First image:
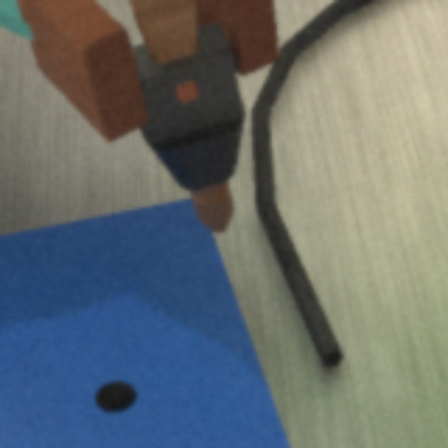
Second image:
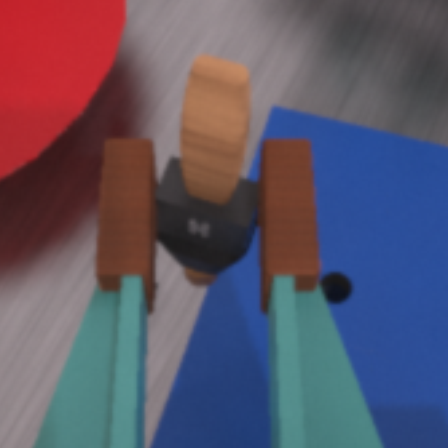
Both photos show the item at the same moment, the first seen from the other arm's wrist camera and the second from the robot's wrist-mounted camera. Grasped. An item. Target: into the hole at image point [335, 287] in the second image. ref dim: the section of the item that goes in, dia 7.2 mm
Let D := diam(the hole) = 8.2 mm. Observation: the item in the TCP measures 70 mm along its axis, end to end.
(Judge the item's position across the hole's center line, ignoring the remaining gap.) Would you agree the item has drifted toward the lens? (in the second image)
Yes
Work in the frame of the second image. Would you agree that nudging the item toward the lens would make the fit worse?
Yes
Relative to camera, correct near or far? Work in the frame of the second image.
Far
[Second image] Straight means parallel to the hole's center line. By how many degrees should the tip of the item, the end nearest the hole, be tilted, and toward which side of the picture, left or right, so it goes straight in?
7° to the right
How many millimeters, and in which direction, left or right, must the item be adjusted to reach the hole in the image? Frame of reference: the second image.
30 mm, right
